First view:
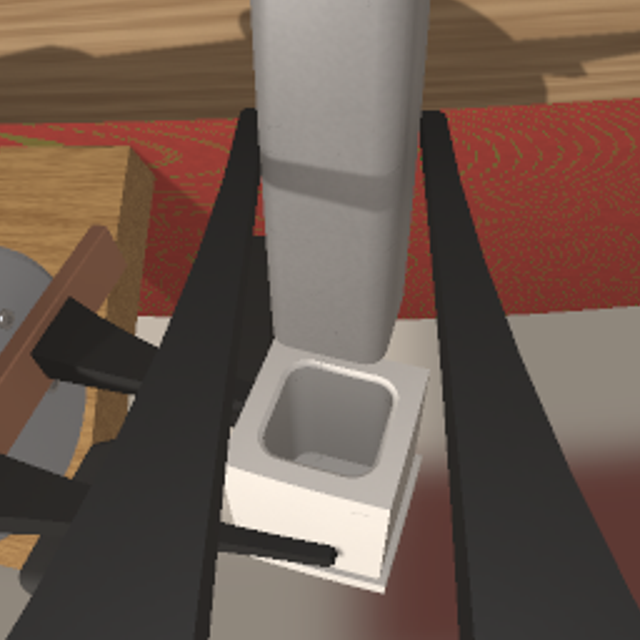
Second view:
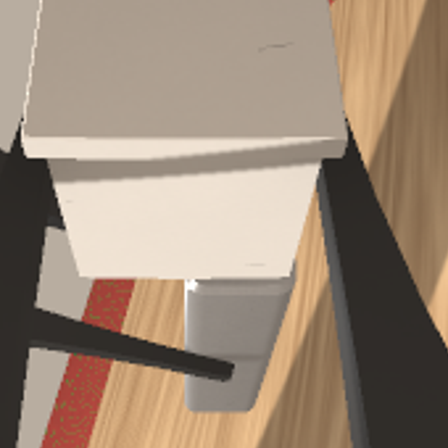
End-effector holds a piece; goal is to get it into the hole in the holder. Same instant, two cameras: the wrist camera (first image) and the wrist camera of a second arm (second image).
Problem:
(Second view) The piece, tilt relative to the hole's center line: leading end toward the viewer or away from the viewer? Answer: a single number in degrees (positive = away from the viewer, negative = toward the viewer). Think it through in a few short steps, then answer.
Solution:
Leading end at (240, 241)
50 mm back along its center line: (226, 337)
If it were straight, that would be at (226, 337)
The difference has a component of 0.0 px away from the viewer
At about 4.43 px/mm, that's 0.0 / 4.43 = 0.0 mm
Its rear end leans asin(0.0 / 50) = 0° that way
Final answer: 0

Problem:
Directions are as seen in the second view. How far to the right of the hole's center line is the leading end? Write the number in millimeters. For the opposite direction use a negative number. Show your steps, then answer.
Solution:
Leading end at (240, 241), hole at (184, 188)
Gap along the axis ≈ 16.5 mm
Pushed straight in, it lands at (247, 193)
Its miss has a component of 62.9 px to the right
Scale that way ≈ 7.18 px/mm
Offset = 62.9 / 7.18 = 8.8 mm
Final answer: +8.8

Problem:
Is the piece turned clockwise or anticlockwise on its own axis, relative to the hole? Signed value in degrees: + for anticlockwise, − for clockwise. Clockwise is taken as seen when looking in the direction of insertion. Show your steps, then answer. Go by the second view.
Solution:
Across its leading end, its midline runs from (192, 241) to (288, 241)
Matched to the hole, that would run from (192, 241) to (288, 240)
So it's rolled about 1° anticlockwise
Final answer: +1

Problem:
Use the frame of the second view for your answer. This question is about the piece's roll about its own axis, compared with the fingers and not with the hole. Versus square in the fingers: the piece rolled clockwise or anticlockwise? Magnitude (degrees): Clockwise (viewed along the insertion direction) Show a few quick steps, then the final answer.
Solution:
Across its leading end, its midline runs from (192, 241) to (288, 241)
Square in the fingers, that would run from (194, 230) to (287, 252)
So it's rolled about 15° clockwise
Final answer: 15 deg clockwise

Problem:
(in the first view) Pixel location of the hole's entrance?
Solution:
(329, 416)

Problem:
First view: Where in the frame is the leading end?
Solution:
(339, 315)

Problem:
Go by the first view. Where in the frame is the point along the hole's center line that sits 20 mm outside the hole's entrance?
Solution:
(329, 347)

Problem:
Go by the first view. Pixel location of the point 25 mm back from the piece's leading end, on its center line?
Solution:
(341, 200)

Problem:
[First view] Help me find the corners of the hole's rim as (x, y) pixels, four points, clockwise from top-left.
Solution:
(293, 359), (398, 384), (369, 478), (255, 447)

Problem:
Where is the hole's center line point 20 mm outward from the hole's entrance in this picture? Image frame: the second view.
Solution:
(184, 245)

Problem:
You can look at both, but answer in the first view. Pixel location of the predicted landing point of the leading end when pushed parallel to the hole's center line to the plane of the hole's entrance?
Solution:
(338, 373)
